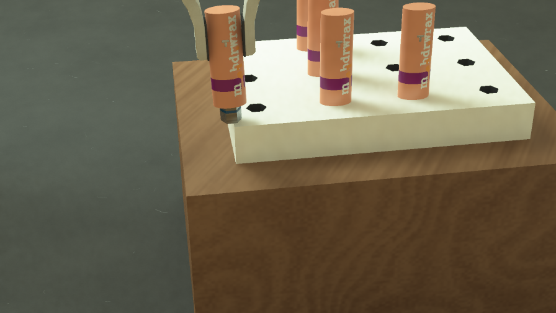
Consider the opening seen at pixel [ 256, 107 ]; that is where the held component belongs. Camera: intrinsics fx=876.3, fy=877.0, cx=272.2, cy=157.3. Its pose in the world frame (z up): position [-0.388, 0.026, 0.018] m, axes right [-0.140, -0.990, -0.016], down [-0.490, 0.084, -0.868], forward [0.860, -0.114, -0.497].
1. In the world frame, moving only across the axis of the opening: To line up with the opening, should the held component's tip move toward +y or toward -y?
-y
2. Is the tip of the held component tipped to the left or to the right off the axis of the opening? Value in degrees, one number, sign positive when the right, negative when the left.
2
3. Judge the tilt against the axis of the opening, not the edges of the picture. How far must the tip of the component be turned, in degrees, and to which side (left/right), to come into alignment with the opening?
2 degrees, left
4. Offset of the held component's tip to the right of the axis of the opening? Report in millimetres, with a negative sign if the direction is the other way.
-11.7
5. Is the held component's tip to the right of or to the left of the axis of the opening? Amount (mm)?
left, 11.7 mm
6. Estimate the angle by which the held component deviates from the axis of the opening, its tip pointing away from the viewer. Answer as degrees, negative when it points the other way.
0
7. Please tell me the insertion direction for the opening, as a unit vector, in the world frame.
[0.00, 0.00, -1.00]
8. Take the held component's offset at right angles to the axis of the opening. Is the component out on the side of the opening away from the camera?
No
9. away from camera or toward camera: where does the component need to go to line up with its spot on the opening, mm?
away from camera, 11.8 mm
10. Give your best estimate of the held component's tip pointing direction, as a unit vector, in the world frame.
[0.00, -0.04, -1.00]
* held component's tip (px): [231, 119]
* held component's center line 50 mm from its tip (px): [222, 15]
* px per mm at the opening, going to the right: 2.2
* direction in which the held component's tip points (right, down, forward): [0.05, 0.86, 0.50]
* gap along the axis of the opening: 0.3 mm
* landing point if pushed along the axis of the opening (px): [231, 120]
